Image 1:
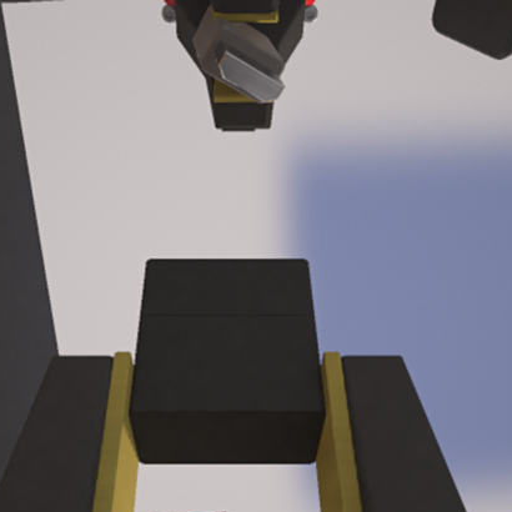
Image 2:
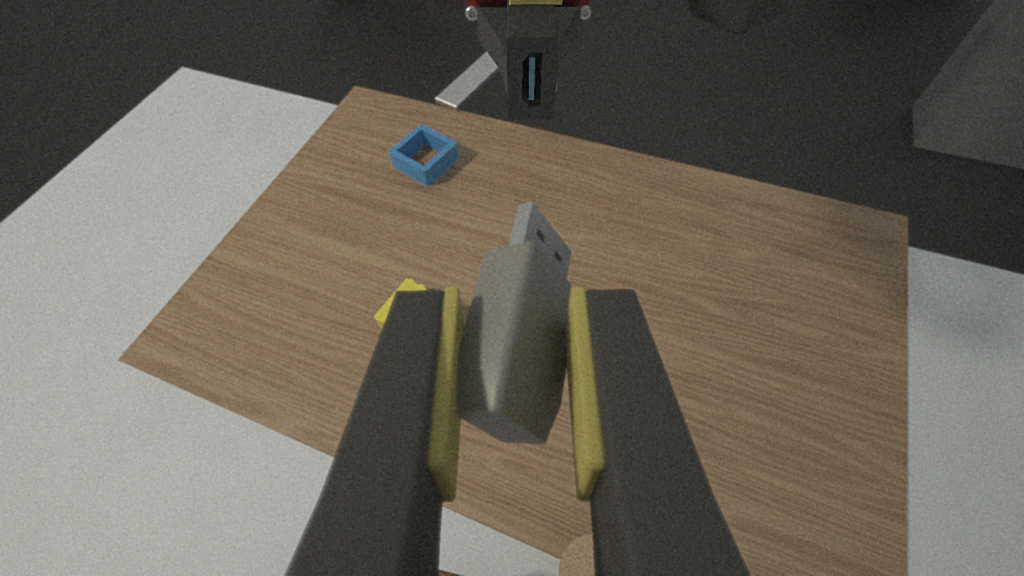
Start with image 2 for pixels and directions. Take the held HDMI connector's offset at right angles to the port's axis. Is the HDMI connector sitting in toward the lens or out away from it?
in
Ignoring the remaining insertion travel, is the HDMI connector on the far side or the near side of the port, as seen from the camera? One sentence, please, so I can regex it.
It is on the near side.
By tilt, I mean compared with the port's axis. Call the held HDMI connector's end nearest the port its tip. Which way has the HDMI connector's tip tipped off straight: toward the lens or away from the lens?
Toward the lens, by 7°.
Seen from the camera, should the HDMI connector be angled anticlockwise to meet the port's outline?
No
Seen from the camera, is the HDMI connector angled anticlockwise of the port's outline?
Yes
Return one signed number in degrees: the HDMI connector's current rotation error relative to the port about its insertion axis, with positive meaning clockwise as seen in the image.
-31
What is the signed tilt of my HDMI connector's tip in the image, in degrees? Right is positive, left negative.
12°
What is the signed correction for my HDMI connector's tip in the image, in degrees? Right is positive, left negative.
-12°
